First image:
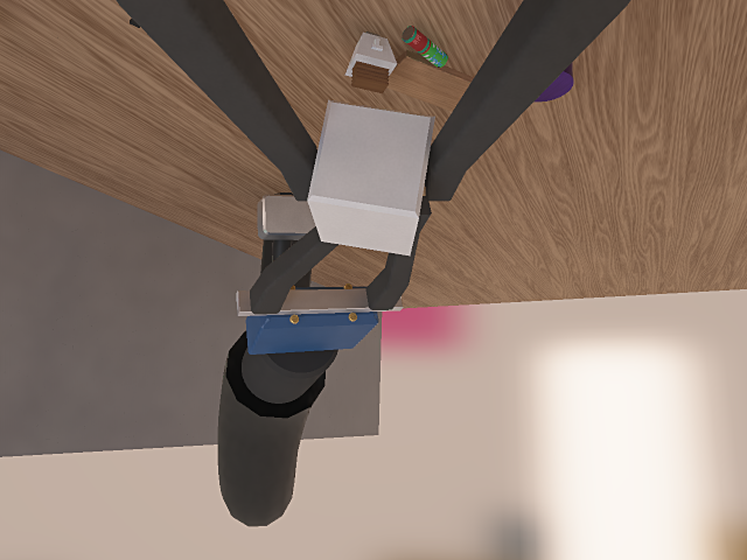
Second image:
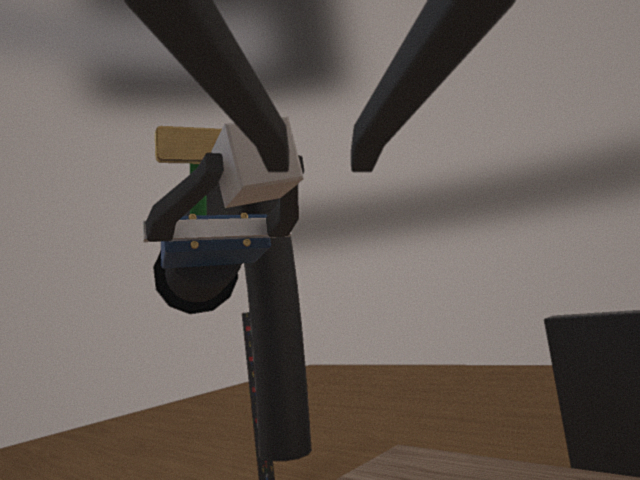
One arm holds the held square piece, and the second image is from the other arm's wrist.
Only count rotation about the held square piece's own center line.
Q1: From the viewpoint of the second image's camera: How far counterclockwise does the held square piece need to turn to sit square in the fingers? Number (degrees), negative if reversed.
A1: -10

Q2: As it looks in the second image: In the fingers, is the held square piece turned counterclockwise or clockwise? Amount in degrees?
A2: 10° counterclockwise

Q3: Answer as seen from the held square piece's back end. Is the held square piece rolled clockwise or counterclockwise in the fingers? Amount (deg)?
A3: 10° clockwise
